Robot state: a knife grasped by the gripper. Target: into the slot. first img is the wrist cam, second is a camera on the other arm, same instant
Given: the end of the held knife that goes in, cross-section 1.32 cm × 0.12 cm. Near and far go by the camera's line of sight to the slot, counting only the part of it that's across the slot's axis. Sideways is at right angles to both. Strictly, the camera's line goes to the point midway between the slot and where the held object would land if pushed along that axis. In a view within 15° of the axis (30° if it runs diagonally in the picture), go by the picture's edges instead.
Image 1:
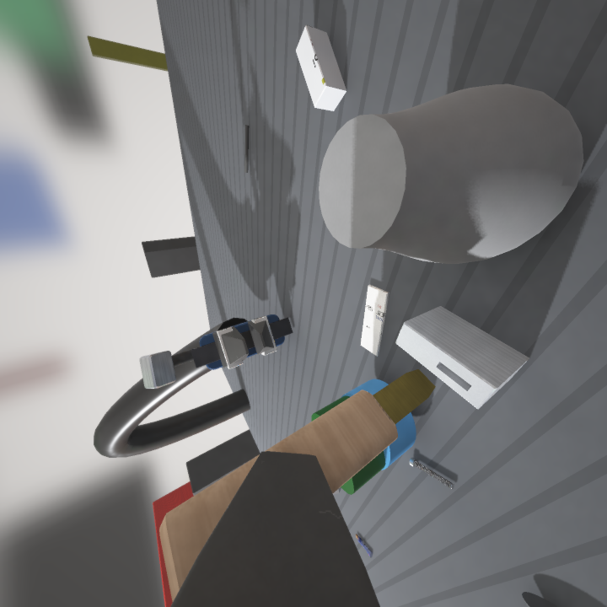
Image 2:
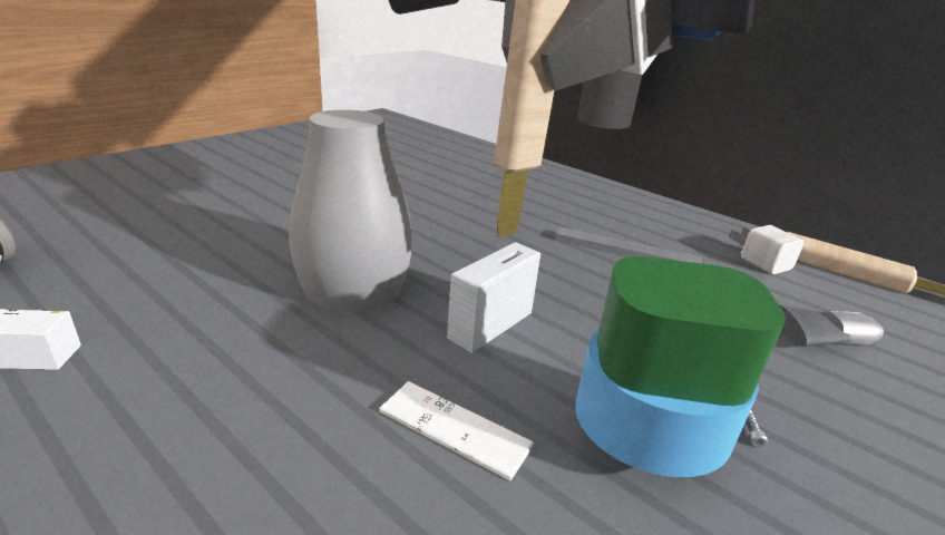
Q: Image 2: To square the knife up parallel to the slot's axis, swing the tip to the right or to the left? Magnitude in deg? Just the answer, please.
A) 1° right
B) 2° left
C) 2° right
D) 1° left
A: C

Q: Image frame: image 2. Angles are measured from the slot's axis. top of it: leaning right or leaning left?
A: right

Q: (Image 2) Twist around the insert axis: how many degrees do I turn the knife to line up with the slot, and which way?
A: 11°, counterclockwise

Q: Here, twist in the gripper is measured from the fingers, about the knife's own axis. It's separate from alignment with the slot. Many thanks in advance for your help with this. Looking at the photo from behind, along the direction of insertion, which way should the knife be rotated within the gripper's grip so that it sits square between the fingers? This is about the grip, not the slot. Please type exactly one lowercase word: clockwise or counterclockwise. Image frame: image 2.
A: counterclockwise

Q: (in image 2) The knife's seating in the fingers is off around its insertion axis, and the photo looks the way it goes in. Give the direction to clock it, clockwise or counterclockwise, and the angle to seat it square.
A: counterclockwise, 11°

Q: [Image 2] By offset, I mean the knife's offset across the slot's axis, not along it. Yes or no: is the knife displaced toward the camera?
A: Yes
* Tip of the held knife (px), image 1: x=426, y=377
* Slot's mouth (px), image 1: x=452, y=375
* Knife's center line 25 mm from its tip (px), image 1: x=391, y=403
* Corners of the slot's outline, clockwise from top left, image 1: x=439, y=361, x=471, y=385, x=467, y=391, x=436, y=367
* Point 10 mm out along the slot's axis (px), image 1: x=441, y=384
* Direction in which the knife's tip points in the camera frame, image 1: [0.83, -0.28, 0.49]
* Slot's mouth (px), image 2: x=510, y=256
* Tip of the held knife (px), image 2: x=506, y=235
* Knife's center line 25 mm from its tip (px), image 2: x=514, y=185
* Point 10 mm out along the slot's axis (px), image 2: x=512, y=238
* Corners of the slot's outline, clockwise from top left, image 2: x=496, y=260, x=517, y=250, x=523, y=253, x=503, y=263
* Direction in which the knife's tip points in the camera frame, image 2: [-0.11, 0.86, 0.49]
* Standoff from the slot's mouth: 13.3 mm
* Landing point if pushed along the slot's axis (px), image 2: x=503, y=260
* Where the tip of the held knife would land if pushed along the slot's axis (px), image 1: x=442, y=367
